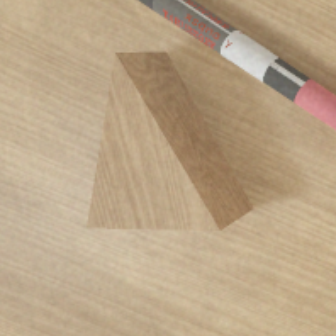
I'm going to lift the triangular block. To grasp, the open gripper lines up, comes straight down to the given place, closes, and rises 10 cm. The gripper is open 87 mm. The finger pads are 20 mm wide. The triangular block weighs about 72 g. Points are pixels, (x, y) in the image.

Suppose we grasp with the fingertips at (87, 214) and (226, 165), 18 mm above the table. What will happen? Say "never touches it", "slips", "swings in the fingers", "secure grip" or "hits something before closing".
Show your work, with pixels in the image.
Way in: clear.
The fingers overlap it by 21 mm from their tips.
Width at the pads: 64 mm
Once gripped, the pads press on it head-on.
Weight: about 72 g
Center of mass: (165, 166), 15 mm horizontally from the middle of where it's gripped
The pads can hold that.
Answer: secure grip
